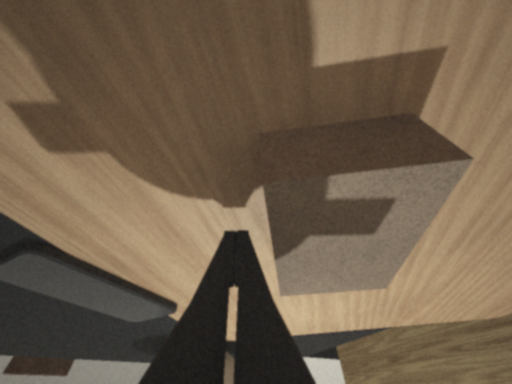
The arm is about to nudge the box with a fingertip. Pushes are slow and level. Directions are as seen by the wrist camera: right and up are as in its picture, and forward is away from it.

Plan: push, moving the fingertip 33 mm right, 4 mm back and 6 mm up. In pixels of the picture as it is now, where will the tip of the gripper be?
(297, 224)

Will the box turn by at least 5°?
No

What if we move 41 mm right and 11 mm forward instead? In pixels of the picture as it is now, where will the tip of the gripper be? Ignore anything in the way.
(304, 230)

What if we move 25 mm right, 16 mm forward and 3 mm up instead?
(278, 224)

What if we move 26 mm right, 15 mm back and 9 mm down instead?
(287, 258)

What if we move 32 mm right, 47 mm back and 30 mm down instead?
(317, 350)
